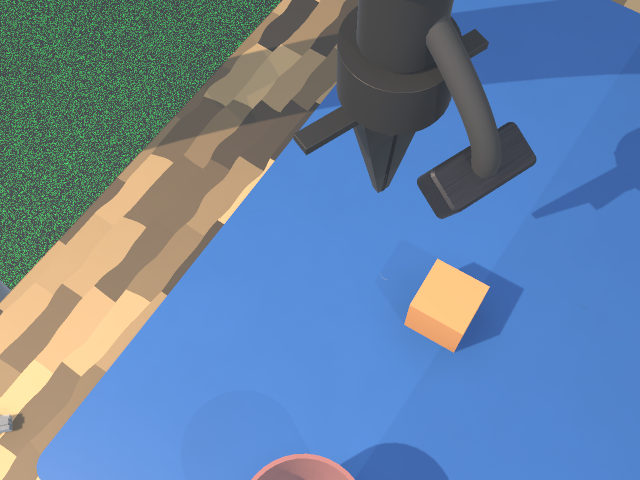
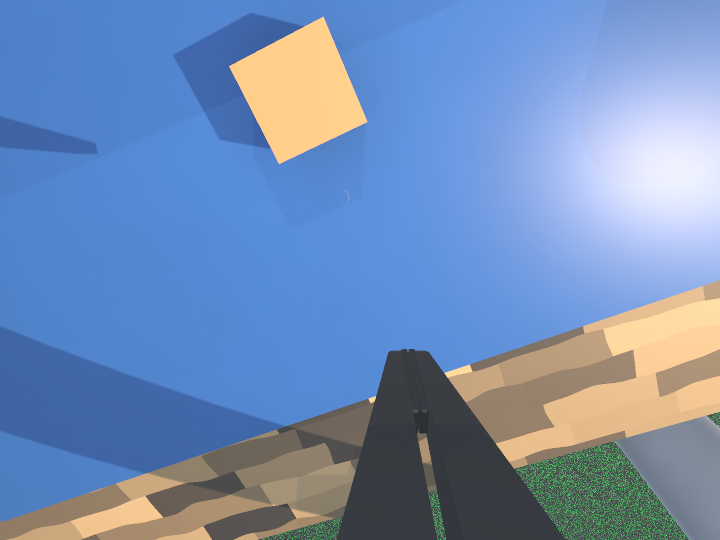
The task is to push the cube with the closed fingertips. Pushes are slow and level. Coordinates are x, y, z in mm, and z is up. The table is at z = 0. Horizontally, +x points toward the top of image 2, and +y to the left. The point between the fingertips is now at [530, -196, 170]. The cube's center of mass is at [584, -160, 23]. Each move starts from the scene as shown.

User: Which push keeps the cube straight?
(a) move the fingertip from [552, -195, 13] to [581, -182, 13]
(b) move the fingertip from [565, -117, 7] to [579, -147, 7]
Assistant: (b)

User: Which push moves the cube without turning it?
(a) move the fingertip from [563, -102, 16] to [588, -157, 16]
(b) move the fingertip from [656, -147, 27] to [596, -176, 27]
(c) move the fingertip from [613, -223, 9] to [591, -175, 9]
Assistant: (c)

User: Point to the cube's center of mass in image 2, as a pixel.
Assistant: [305, 95]

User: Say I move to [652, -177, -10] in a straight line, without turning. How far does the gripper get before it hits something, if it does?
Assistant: About 206 mm

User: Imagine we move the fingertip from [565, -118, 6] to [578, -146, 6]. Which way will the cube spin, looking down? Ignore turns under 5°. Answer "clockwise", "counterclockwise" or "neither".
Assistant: neither
